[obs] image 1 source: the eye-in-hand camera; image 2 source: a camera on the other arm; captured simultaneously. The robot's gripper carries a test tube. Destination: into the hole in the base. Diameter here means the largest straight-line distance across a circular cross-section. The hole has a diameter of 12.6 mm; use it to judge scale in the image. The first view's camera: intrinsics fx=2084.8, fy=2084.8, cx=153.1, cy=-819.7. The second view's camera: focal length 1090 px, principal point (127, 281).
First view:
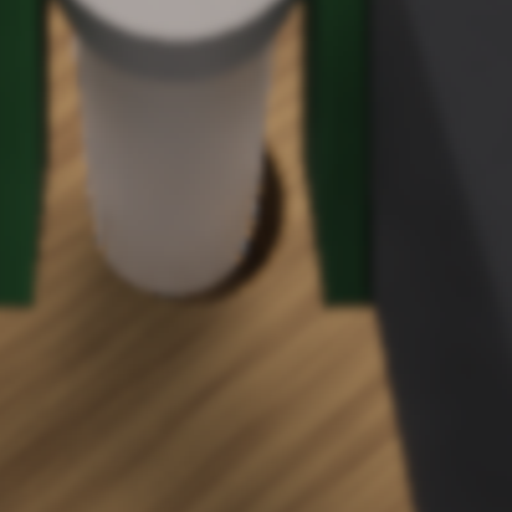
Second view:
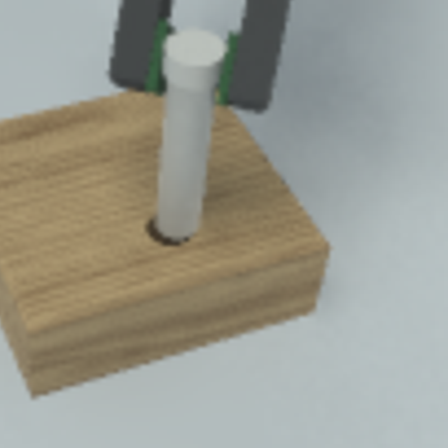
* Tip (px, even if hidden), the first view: (172, 206)
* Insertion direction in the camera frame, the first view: [0.00, 0.66, 0.75]
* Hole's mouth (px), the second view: (170, 227)
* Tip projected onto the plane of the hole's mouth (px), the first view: (172, 210)
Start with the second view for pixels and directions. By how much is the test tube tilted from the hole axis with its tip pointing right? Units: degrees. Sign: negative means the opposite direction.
0
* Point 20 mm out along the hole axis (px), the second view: (175, 171)
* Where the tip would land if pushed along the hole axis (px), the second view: (176, 227)
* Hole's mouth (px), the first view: (196, 201)
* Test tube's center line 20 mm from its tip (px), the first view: (173, 119)
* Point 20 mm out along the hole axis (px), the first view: (200, 110)
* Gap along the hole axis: 0.9 mm
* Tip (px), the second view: (177, 225)
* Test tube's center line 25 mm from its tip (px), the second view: (184, 153)
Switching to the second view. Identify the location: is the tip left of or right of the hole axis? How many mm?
1.8 mm right
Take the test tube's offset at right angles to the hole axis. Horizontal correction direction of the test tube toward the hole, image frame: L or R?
L
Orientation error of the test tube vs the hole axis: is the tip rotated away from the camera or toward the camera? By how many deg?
1 deg toward
